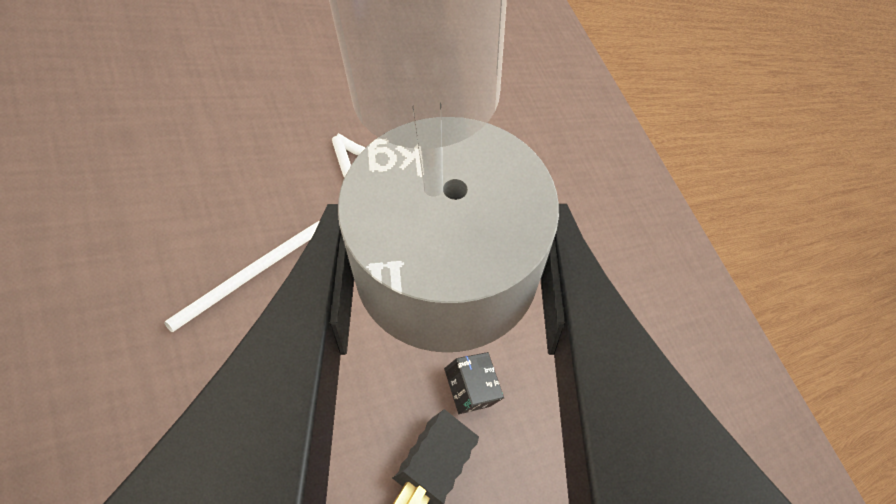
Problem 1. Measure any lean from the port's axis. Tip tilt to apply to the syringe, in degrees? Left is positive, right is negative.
+2°
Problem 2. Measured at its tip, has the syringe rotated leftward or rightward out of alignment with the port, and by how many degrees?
Rightward, 2°
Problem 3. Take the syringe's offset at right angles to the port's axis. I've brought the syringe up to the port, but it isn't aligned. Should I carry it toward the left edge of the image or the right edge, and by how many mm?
The right edge, 3.6 mm
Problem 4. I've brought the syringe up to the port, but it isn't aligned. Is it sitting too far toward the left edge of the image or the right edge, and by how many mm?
The left edge, 3.6 mm
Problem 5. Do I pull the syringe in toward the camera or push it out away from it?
Push it out away from the camera, 7.5 mm.
